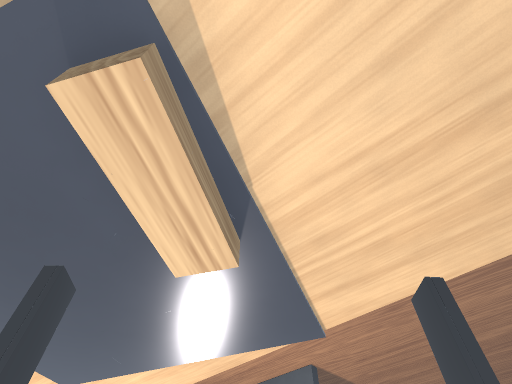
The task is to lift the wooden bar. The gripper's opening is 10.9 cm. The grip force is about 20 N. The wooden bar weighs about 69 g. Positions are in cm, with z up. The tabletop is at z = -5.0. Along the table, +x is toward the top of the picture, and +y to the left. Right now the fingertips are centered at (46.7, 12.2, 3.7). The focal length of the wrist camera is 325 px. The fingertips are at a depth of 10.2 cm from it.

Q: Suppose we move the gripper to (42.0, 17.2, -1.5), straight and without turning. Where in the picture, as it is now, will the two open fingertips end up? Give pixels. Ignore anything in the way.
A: (53, 250) and (259, 256)

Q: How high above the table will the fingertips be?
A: 3.5 cm

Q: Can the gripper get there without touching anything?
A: Yes
